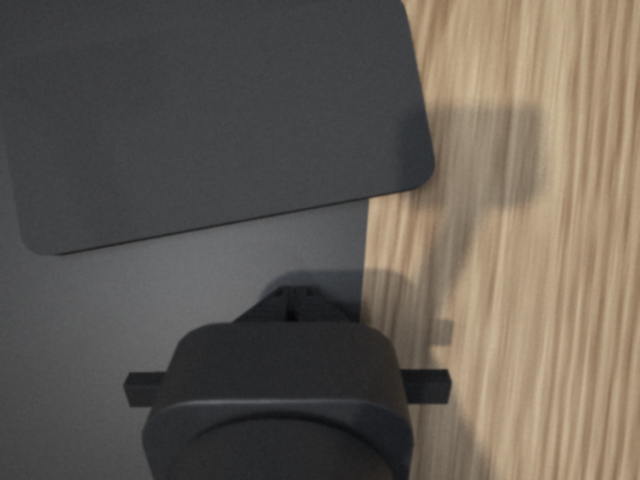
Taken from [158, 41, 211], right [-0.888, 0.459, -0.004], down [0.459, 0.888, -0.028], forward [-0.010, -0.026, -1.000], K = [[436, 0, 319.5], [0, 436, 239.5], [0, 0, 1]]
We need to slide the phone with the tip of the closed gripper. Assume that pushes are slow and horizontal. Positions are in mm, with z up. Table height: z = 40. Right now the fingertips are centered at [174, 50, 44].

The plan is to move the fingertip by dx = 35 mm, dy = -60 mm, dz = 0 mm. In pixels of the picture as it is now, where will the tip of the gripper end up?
[142, 195]

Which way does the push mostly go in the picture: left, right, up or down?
left

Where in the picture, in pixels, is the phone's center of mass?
[217, 126]

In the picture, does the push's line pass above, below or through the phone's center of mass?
Below it

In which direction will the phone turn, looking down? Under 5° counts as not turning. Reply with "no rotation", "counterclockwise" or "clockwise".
clockwise
